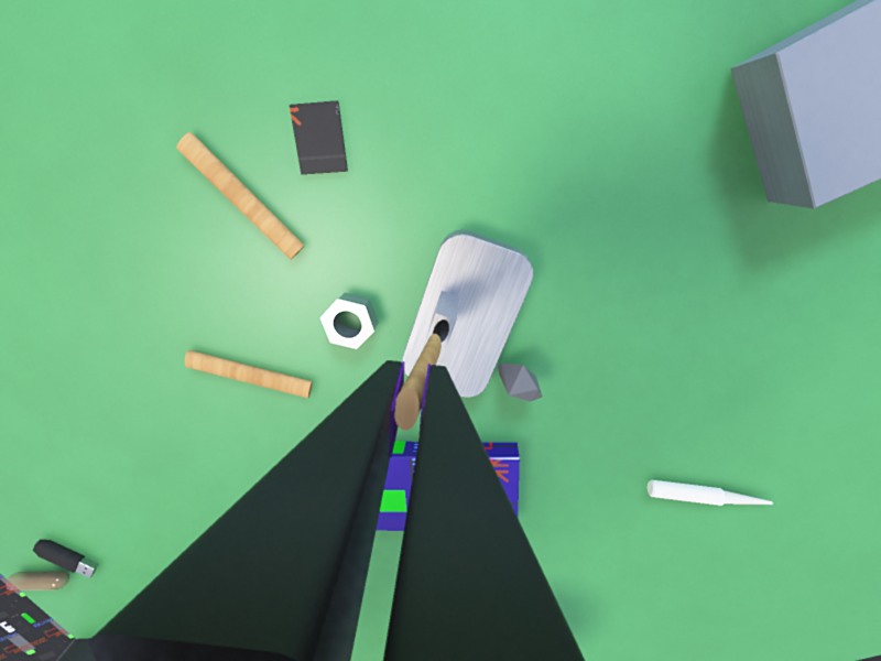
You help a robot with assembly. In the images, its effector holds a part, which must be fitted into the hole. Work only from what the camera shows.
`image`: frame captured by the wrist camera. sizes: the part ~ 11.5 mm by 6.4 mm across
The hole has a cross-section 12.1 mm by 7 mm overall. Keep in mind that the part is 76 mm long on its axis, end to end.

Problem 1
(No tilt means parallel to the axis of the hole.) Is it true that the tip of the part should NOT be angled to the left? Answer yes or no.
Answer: no
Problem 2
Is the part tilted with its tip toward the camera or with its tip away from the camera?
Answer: It's tilted 11° with its tip away from the camera.
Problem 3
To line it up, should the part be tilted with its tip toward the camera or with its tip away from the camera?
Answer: Tilt it 11° with its tip toward the camera.
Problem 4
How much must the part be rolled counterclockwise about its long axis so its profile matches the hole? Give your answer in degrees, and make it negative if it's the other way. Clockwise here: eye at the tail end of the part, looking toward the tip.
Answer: -14
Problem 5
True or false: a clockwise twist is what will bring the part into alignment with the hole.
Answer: True
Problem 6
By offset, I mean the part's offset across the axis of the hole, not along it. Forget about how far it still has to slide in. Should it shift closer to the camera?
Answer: Yes
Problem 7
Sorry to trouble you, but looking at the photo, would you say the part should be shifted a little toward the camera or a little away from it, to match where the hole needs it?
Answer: toward
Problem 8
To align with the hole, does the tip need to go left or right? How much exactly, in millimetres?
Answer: 1.7 mm right
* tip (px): (433, 347)
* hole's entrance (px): (440, 331)
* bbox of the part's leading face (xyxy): [426, 333, 441, 360]
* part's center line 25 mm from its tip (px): (427, 361)
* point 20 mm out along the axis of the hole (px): (437, 349)
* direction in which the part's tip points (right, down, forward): [0.08, -0.17, 0.98]
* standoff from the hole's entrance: 11.8 mm
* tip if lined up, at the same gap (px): (438, 342)
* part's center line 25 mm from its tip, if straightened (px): (428, 374)
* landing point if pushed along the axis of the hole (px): (436, 336)
